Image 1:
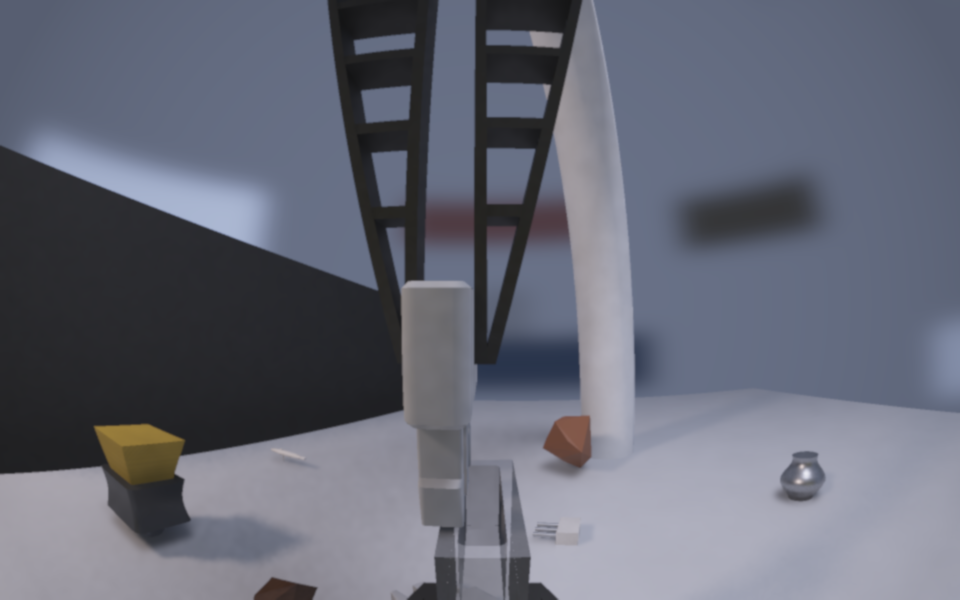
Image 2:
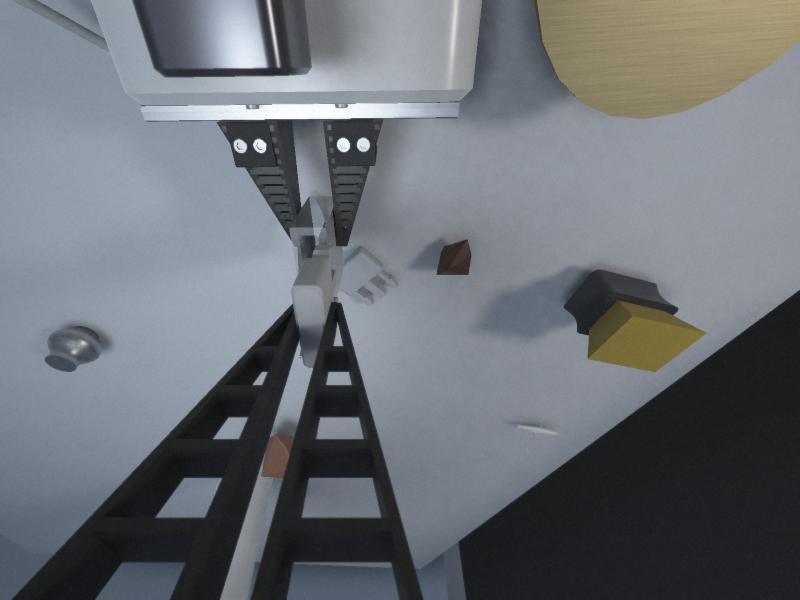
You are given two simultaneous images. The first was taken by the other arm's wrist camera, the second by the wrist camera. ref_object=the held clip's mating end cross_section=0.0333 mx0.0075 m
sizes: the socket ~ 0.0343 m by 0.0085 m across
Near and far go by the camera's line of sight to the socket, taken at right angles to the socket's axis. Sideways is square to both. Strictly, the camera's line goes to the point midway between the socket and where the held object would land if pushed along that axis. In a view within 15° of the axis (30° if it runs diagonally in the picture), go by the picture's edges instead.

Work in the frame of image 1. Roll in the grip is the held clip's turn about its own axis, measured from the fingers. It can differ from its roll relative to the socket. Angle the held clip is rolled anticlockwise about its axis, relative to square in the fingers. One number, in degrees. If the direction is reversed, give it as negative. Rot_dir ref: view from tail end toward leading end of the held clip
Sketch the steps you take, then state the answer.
Across its leading end, its midline runs from (432, 488) to (467, 489)
Square in the fingers, that would run from (432, 488) to (468, 489)
So it's rolled about 0°
Answer: 0

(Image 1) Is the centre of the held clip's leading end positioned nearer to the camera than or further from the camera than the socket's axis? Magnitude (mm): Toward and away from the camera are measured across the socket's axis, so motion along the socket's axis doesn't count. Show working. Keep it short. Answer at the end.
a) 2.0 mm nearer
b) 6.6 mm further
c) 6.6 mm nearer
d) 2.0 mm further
Image 1: leading end at (450, 488), socket at (482, 498)
Image 2: leading end at (328, 275), socket at (313, 270)
Let g be the gap along the axis, d the offset away from image 1's camera, and s the offset to the right in image 1
s ≈ -6.7 mm
In image 1 it looks 2.0 mm out along the axis: 0.87 g + 0.49 d + 0.02 s = 2.0
In image 2 it looks -0.5 mm out along the axis: 0.5 g + 0.77 d + 0.4 s = -0.5
Solving: g = 1.4 mm, d = 2.0 mm
Answer: d

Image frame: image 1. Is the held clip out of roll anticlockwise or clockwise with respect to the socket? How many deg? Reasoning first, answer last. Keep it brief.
Across its leading end, its midline runs from (432, 488) to (467, 489)
Matched to the socket, that would run from (432, 488) to (468, 489)
So it's rolled about 1° clockwise
Answer: Clockwise, 1 deg
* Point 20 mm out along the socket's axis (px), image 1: (482, 408)
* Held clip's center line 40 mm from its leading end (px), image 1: (447, 297)
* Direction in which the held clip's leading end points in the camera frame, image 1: [0.00, 1.00, 0.01]
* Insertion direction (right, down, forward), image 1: [0.00, 1.00, 0.01]
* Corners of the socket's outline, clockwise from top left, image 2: (298, 235), (318, 235), (326, 301), (309, 302)
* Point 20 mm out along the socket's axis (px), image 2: (304, 293)
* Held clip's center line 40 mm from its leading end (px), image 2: (312, 327)
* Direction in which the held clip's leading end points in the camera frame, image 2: [0.00, -0.56, 0.83]
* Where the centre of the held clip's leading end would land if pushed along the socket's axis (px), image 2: (328, 273)
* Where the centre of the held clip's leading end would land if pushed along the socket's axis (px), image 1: (450, 494)
